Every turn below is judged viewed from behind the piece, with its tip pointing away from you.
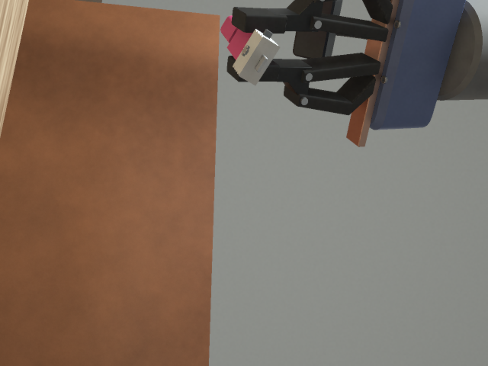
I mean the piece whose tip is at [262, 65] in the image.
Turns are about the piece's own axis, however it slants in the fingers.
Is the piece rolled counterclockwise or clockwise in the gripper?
Counterclockwise
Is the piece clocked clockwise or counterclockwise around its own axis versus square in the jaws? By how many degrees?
26° counterclockwise
